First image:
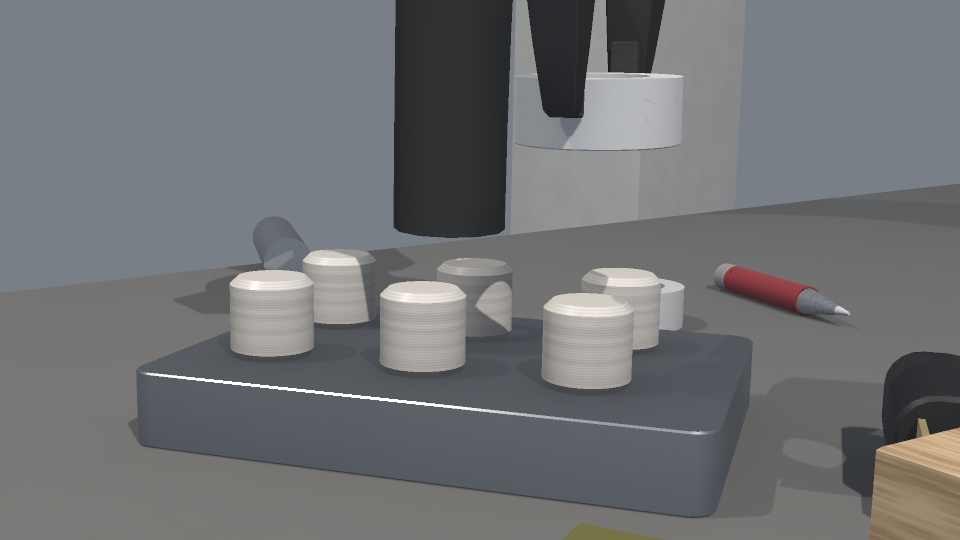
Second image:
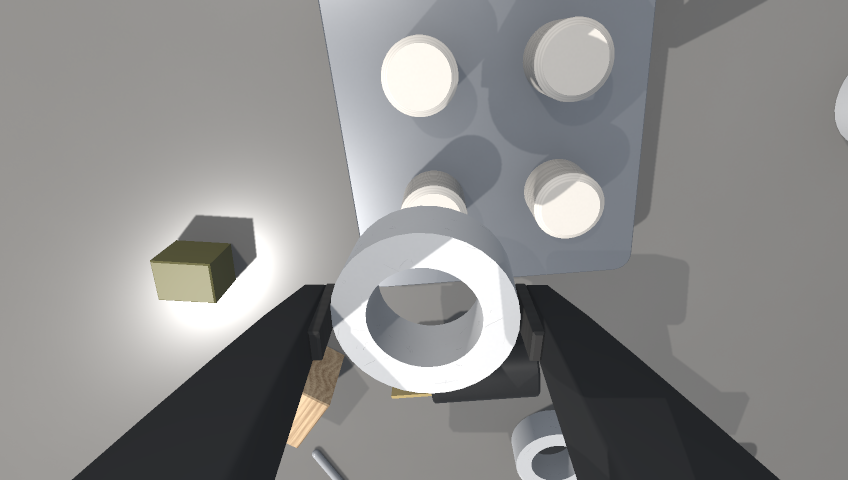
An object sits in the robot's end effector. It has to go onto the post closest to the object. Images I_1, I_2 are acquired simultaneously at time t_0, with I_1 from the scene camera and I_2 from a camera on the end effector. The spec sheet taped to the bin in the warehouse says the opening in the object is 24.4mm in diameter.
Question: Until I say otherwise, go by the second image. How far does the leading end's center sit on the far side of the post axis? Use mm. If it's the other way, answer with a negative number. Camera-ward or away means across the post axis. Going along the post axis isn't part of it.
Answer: +0.8
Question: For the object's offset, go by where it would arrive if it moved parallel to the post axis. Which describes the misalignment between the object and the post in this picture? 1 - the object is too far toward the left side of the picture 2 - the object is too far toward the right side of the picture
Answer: 1
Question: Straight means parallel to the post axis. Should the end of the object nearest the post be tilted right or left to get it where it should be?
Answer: left
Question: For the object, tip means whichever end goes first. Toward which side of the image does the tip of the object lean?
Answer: Right
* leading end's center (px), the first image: (596, 142)
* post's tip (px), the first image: (588, 299)
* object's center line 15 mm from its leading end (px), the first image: (597, 77)
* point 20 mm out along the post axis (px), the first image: (591, 217)
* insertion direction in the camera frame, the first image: [-0.02, 0.99, 0.16]
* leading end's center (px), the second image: (428, 282)
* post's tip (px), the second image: (433, 220)
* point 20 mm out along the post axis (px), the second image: (433, 247)
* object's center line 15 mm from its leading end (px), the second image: (424, 318)
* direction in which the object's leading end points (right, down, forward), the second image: [0.08, -0.41, 0.91]
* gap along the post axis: 37.9 mm
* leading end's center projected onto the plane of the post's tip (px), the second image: (430, 222)
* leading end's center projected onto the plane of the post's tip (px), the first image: (590, 300)
